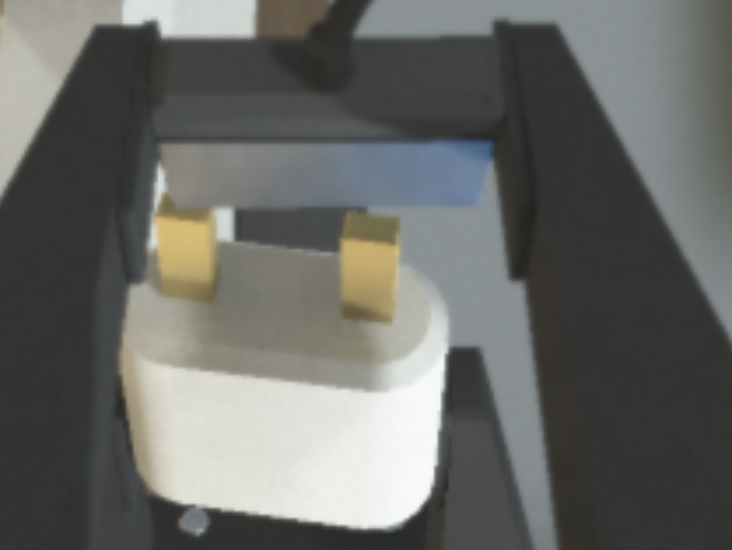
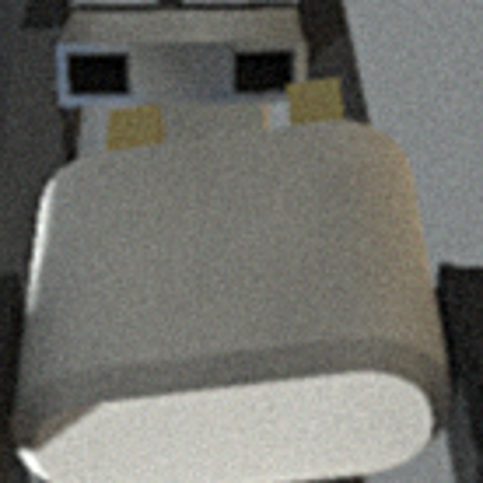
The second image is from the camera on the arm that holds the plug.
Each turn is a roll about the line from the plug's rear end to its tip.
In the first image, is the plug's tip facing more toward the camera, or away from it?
Toward

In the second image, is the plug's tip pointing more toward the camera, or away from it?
Away

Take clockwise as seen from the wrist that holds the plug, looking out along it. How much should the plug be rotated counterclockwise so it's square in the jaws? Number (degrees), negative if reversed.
-9
